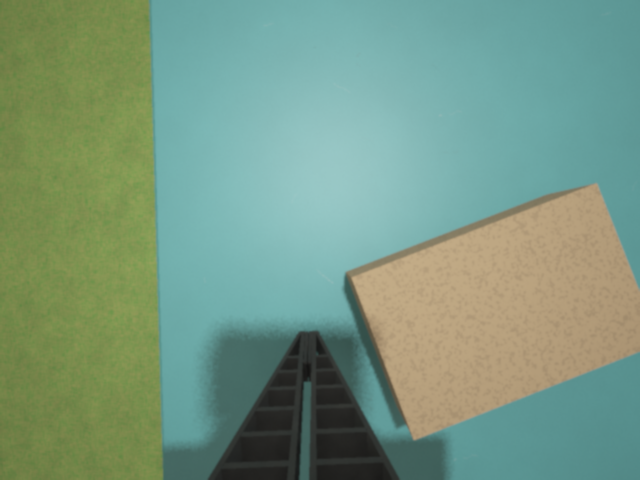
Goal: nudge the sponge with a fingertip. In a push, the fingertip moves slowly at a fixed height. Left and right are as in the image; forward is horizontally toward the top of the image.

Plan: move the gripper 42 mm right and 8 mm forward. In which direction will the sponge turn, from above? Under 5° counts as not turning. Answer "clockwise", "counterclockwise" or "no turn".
no turn

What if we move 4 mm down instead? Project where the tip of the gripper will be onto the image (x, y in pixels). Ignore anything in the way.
(309, 336)
